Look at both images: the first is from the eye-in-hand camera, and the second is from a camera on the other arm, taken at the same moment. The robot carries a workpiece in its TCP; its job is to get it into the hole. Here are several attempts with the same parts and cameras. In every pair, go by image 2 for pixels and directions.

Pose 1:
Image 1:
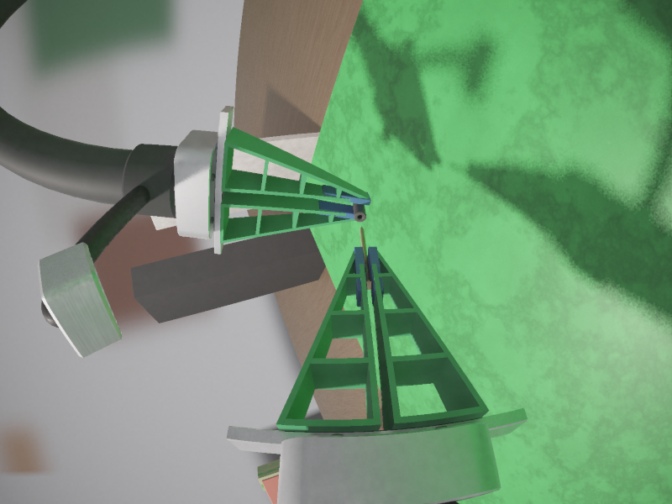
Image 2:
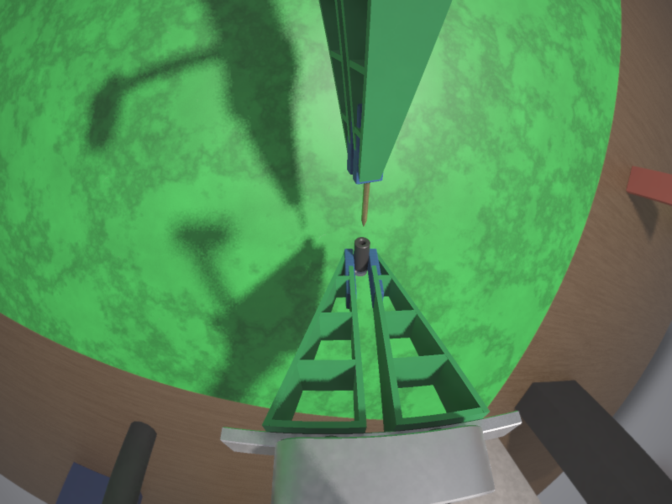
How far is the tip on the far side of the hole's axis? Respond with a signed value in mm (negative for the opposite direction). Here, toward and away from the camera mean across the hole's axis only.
0.0
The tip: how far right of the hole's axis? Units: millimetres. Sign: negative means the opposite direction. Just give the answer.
0.0
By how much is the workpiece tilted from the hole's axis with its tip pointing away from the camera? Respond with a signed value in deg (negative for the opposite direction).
0
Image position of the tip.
(363, 226)
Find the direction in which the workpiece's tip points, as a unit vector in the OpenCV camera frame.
[0.00, 0.69, 0.73]

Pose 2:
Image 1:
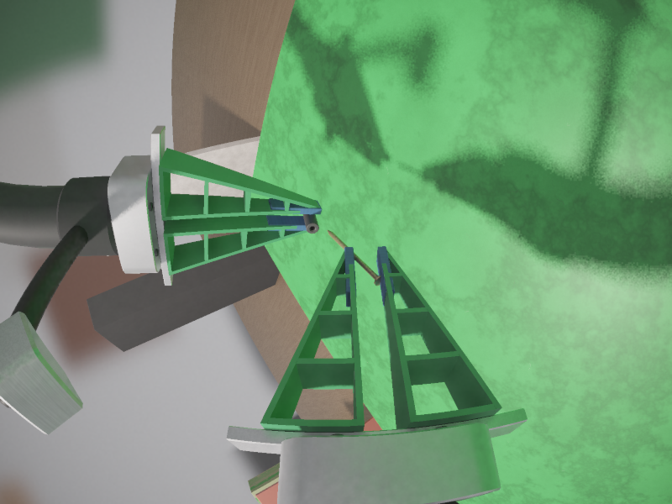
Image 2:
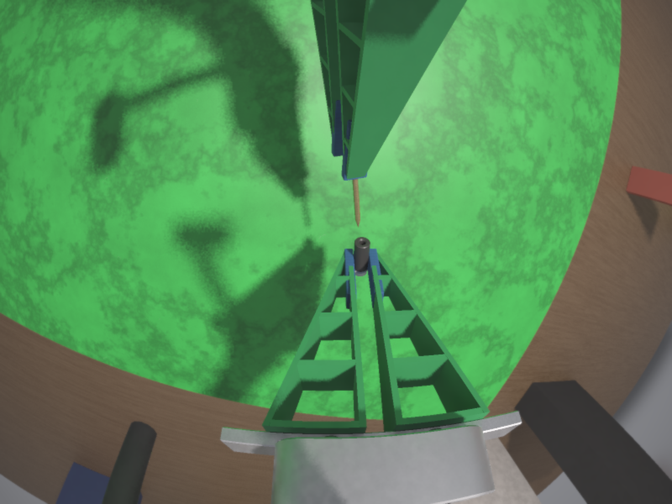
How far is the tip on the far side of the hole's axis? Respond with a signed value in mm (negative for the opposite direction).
9.1
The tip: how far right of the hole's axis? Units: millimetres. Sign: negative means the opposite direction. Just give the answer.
-2.9
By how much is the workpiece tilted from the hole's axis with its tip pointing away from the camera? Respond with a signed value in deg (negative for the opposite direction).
-20
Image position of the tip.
(358, 227)
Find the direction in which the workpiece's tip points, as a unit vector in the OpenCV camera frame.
[0.08, 0.89, 0.44]

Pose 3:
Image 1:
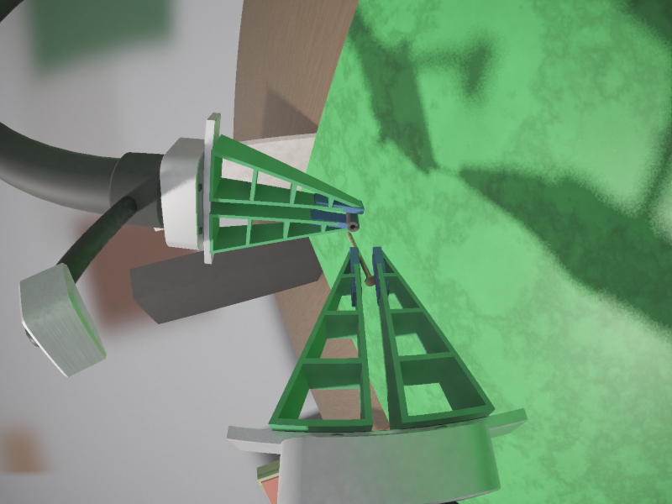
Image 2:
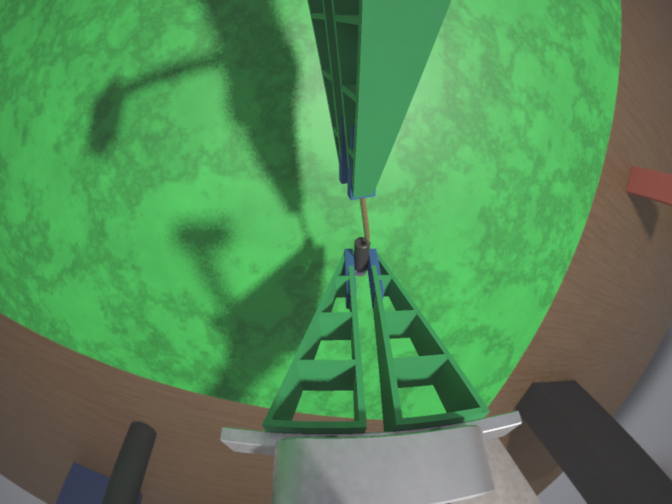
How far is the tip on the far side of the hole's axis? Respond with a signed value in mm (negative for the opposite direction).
-2.8
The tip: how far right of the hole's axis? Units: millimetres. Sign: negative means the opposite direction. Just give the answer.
3.2
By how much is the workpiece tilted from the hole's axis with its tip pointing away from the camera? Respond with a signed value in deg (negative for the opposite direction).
-8
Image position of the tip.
(368, 243)
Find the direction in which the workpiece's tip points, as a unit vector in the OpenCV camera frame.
[0.16, 0.78, 0.60]

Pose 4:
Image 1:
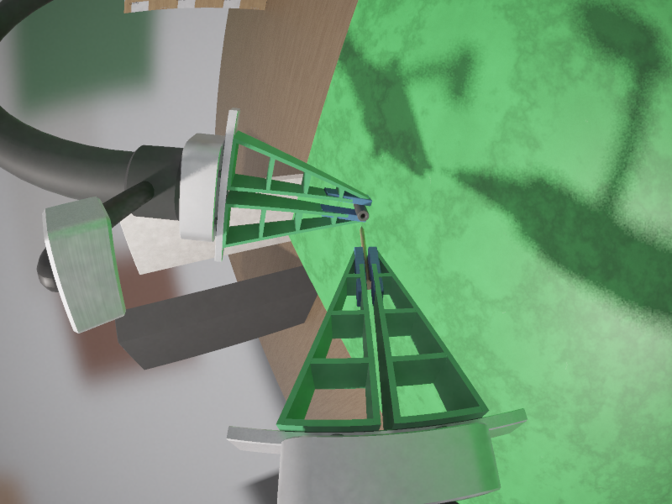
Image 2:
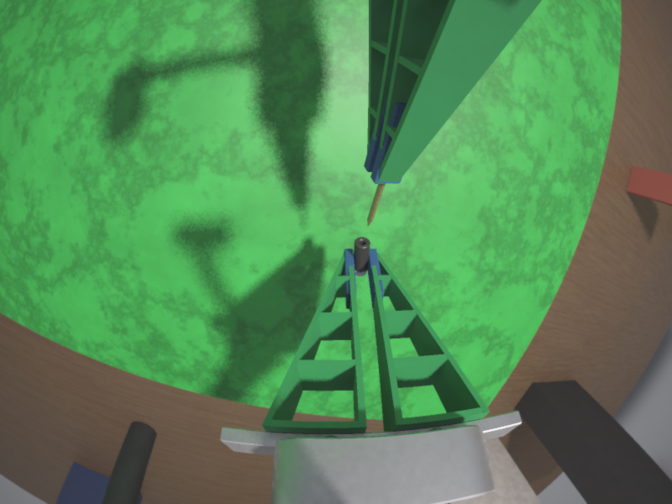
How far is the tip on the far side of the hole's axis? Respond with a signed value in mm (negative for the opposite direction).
-3.3
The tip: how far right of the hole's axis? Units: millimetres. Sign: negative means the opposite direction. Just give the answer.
2.2
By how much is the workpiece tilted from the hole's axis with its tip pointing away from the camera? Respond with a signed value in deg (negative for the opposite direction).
1
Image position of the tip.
(367, 226)
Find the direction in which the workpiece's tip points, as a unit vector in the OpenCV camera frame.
[-0.16, 0.65, 0.74]

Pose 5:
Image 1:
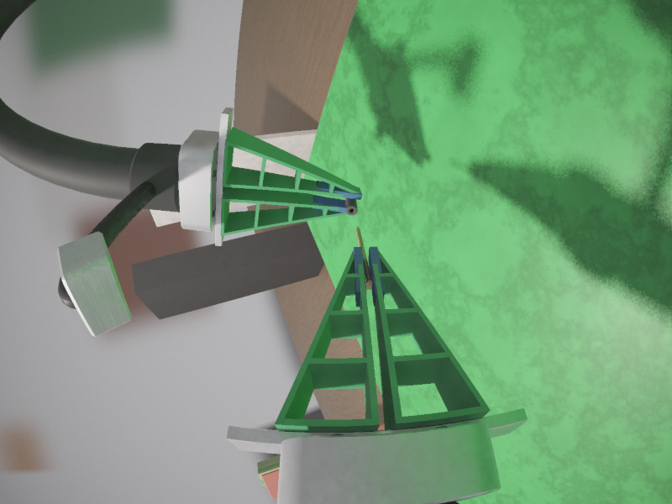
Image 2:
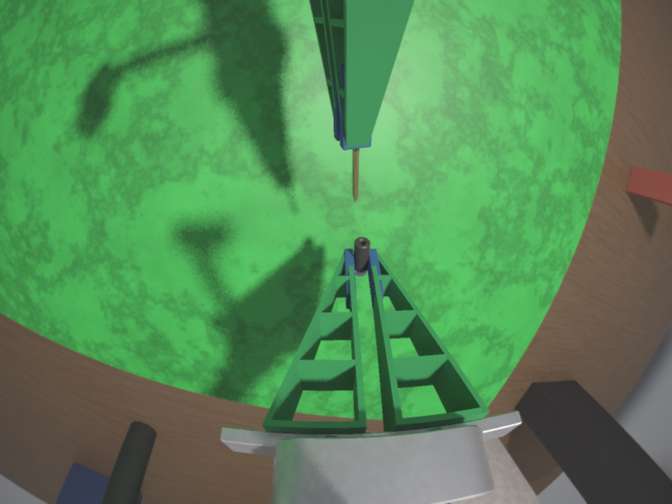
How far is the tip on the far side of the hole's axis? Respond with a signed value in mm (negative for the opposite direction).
0.6
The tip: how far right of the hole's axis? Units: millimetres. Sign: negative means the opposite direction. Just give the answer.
-4.9
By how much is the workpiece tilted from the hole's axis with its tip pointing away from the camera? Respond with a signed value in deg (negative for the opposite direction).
-3
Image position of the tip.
(355, 202)
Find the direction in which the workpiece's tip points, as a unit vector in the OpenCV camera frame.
[0.03, 0.73, 0.68]

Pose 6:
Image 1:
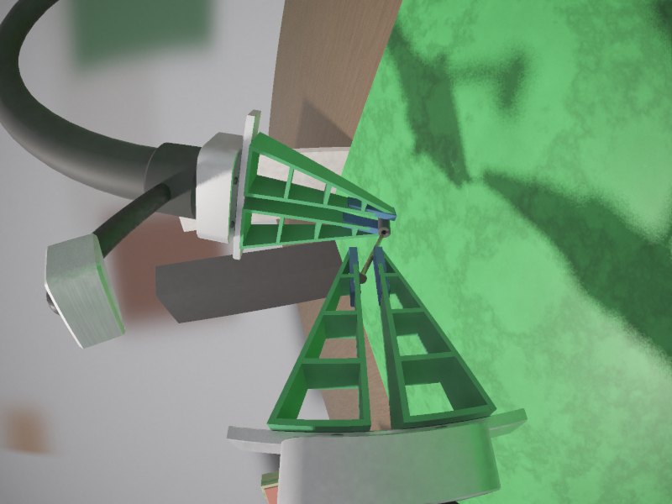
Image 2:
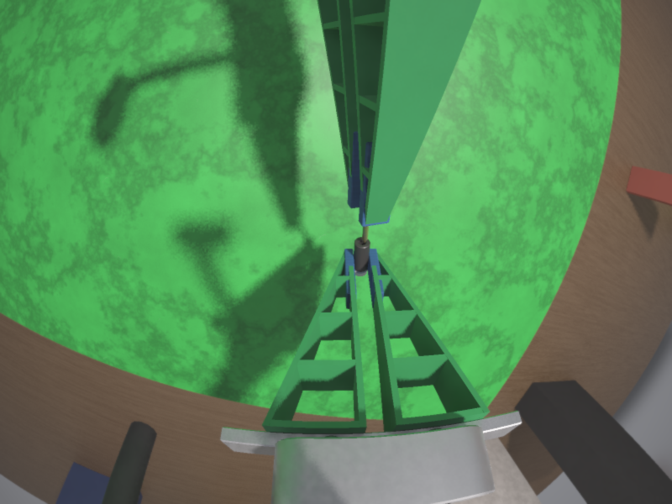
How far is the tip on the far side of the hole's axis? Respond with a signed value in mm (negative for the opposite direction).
-0.6
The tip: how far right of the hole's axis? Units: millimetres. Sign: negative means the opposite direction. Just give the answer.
1.2
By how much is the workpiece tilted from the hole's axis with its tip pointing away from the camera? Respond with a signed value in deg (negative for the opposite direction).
15
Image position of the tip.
(364, 242)
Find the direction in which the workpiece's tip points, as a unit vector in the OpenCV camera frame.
[0.04, 0.48, 0.88]
